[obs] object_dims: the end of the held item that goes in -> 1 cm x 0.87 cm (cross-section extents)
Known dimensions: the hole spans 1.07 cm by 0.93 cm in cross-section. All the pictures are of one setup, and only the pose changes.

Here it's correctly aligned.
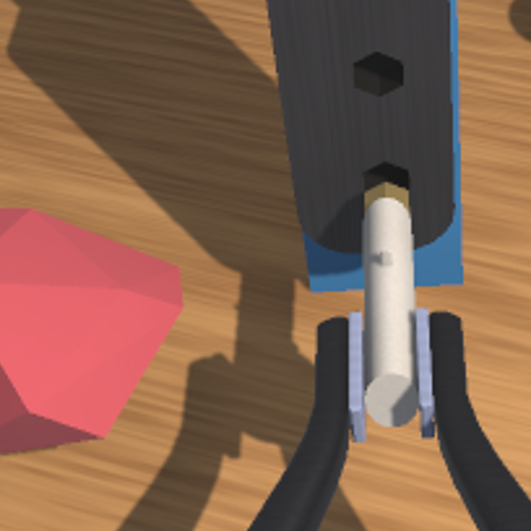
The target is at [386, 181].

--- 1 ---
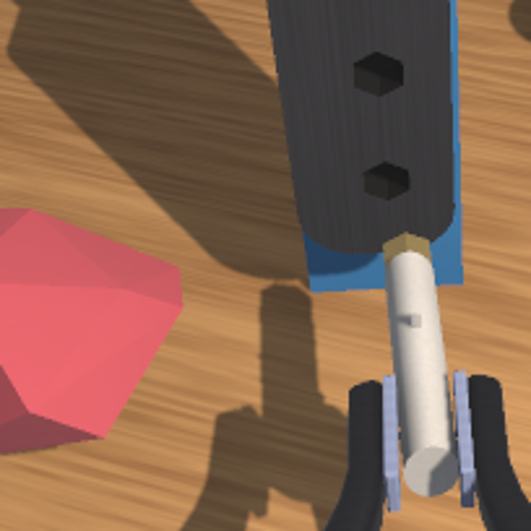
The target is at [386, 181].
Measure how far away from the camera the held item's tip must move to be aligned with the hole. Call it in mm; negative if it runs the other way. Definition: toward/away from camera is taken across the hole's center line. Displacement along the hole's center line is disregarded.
-1
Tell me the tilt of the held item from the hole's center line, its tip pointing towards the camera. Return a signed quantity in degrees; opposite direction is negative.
+2
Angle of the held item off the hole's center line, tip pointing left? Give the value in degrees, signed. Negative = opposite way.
+3
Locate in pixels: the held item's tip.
[406, 249]
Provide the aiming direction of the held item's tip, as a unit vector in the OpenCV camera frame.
[-0.11, -0.70, 0.70]

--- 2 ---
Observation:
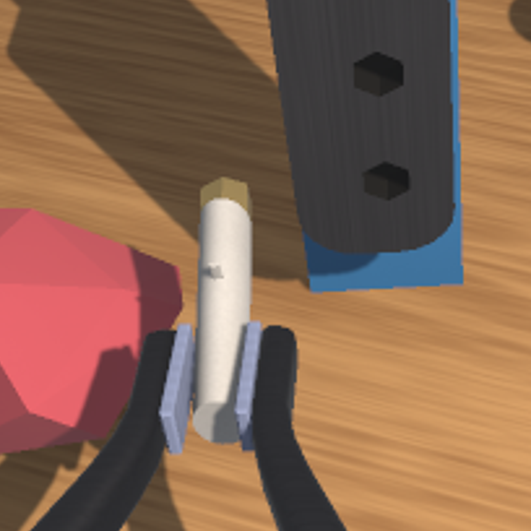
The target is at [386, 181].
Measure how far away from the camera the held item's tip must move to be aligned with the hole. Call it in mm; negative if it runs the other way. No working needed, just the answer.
+3
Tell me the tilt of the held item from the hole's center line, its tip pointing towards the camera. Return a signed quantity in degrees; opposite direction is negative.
+8
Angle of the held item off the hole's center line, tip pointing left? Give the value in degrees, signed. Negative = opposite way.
+3
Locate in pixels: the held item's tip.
[226, 192]
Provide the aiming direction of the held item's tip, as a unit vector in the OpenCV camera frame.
[-0.09, -0.78, 0.62]

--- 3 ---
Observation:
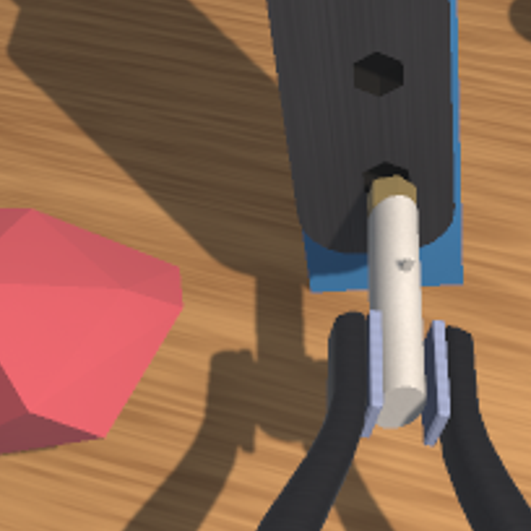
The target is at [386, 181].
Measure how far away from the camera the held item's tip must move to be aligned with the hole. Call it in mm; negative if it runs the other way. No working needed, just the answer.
-1
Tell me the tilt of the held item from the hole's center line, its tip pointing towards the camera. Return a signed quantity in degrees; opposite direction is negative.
+8
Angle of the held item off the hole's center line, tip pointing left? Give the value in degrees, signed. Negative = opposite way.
0
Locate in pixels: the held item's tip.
[391, 190]
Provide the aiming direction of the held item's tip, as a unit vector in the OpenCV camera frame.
[-0.05, -0.77, 0.63]

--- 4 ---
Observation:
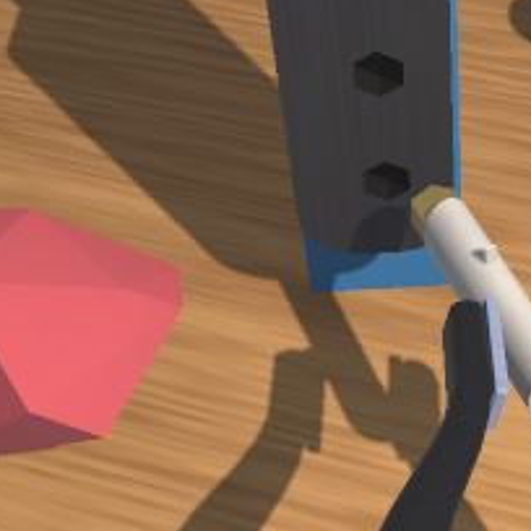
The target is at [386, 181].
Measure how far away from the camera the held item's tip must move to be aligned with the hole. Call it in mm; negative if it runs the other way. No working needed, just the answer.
+6
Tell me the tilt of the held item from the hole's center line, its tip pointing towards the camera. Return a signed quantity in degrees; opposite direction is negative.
0
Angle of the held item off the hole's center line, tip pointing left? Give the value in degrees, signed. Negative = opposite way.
+22
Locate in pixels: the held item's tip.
[430, 203]
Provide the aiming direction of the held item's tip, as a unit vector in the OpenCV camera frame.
[-0.42, -0.62, 0.67]

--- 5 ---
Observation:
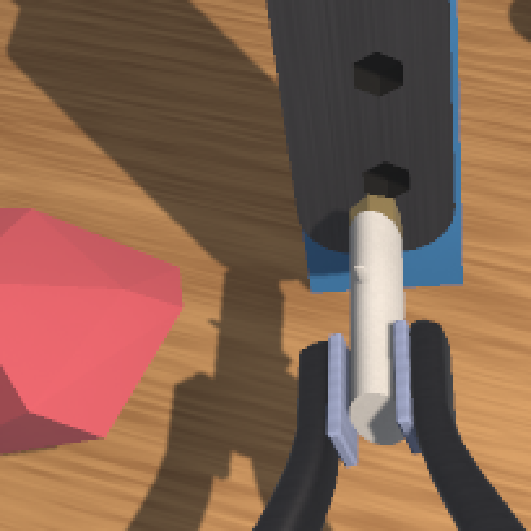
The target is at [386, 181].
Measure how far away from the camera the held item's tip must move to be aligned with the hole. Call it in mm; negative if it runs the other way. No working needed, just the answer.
+2
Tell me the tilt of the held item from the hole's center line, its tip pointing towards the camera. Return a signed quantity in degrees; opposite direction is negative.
0
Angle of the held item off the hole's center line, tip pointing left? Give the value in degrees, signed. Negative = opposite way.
0
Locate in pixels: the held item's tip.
[375, 211]
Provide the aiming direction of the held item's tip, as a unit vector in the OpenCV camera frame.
[-0.05, -0.68, 0.73]

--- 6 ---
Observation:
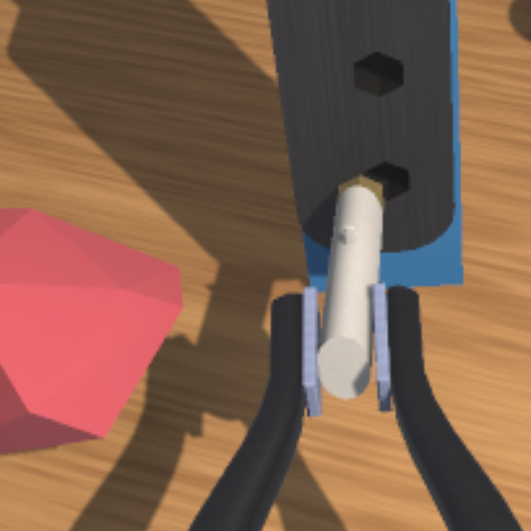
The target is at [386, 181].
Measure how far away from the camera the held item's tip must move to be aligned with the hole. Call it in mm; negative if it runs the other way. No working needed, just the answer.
-3
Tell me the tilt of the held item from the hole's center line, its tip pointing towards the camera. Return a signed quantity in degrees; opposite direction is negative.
-6
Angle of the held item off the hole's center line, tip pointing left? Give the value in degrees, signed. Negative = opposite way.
-4
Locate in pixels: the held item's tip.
[361, 194]
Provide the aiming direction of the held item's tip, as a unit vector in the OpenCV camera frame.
[0.01, -0.60, 0.80]

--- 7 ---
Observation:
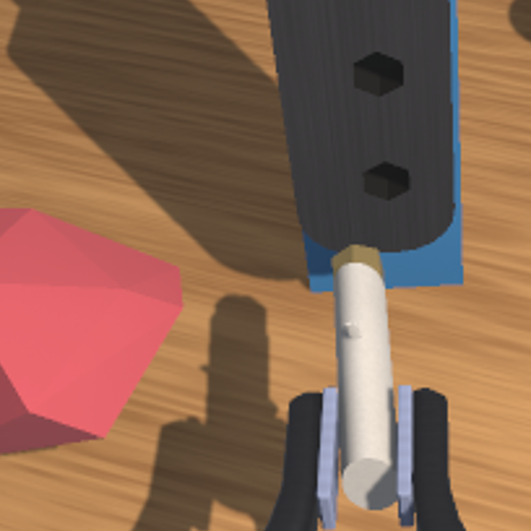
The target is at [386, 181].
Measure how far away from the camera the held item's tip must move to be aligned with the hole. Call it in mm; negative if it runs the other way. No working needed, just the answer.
0
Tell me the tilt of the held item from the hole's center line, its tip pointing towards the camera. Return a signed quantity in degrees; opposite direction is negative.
0
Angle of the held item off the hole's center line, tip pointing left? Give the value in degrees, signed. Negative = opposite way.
+3
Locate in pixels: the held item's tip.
[357, 261]
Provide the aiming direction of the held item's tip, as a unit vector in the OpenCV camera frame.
[-0.10, -0.68, 0.72]
